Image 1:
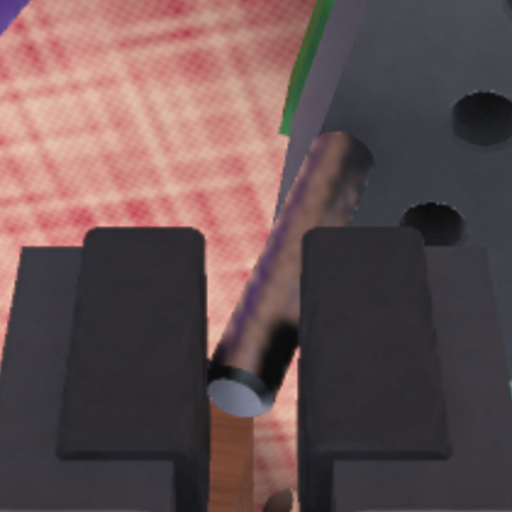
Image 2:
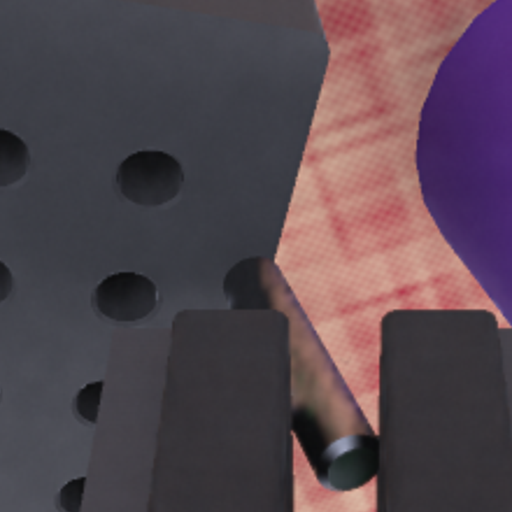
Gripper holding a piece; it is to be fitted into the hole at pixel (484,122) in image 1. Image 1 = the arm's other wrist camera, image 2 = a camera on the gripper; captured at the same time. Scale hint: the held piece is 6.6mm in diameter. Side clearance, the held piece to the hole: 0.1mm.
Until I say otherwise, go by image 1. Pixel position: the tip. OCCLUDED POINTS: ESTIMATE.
(344, 151)
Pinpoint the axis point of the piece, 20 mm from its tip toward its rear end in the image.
(280, 296)
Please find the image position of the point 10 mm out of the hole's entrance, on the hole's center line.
(481, 189)
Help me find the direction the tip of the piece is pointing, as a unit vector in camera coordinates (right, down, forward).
[0.33, -0.68, 0.65]
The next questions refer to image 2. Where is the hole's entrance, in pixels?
(126, 299)
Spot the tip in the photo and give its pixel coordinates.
(250, 278)
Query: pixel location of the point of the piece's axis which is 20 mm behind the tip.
(310, 389)
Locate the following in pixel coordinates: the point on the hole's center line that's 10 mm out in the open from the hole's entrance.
(129, 359)
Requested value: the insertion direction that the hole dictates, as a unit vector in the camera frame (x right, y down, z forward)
[-0.14, -0.61, 0.78]
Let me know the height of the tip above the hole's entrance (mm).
2
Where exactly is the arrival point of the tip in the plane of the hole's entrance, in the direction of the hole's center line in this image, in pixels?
(248, 264)
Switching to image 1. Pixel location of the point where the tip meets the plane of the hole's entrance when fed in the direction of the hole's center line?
(347, 135)
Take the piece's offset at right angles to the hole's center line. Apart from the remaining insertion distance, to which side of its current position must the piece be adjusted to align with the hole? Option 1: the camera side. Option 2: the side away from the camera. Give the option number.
1
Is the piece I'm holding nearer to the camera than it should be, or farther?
It's farther than it should be.
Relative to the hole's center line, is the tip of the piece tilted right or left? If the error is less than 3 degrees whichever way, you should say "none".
right
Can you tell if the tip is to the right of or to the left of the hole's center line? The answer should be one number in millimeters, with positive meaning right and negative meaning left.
-13
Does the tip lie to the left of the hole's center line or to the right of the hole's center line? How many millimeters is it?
13 mm left
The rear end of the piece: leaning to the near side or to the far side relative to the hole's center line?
far side
